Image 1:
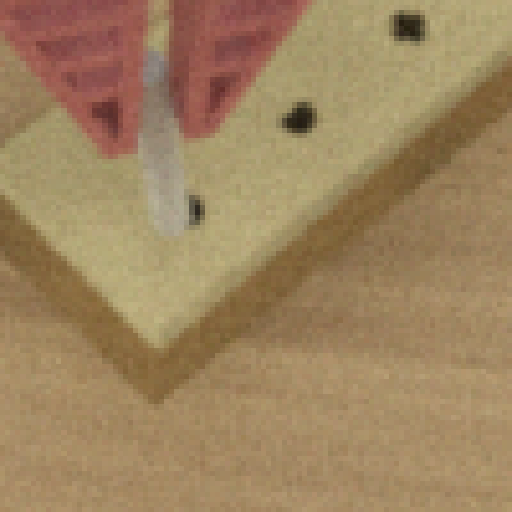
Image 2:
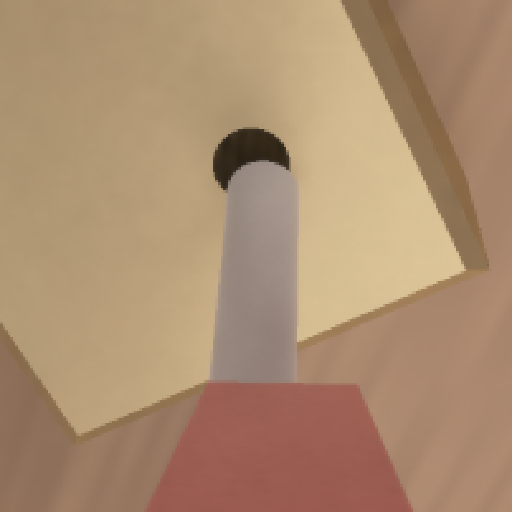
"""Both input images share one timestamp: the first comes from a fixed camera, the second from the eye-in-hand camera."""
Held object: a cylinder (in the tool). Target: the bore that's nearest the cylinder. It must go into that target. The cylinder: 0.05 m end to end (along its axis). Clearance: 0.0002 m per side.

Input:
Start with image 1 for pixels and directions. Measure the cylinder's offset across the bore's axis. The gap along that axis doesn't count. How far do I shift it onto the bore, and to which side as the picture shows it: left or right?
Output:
2 mm to the right
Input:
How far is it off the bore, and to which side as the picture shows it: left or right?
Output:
2 mm to the left
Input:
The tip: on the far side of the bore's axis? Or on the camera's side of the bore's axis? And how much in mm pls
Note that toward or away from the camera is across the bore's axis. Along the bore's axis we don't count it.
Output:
Camera's side, 2 mm
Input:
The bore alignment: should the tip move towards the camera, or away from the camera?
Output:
Away
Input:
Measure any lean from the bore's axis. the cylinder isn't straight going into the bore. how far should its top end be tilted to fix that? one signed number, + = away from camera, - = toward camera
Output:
+2.0°
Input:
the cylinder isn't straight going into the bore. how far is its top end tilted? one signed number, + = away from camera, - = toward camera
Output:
-2.0°
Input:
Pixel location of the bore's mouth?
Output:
x=183, y=210
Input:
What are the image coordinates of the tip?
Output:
x=171, y=218
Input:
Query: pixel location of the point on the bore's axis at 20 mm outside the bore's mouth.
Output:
x=188, y=149
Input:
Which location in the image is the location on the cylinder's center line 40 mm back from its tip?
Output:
x=150, y=98
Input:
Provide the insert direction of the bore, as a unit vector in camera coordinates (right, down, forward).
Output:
[0.03, 0.60, 0.80]
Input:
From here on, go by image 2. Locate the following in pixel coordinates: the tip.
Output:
x=263, y=193
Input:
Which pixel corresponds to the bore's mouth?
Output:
x=251, y=165
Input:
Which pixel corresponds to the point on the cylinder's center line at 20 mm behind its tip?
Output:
x=255, y=328
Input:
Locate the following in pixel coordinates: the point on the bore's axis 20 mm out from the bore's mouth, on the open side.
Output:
x=243, y=271
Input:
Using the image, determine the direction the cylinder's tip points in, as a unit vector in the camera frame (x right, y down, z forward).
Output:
[0.04, -0.65, 0.76]
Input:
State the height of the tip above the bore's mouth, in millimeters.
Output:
0 mm
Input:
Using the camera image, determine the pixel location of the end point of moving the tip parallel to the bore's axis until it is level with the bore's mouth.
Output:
x=263, y=191
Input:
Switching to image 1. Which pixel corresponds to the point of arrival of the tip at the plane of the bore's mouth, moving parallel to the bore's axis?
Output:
x=171, y=219
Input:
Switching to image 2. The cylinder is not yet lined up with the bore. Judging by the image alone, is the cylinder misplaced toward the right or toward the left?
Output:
Toward the right
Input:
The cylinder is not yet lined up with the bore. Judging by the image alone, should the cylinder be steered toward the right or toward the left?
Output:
Toward the left
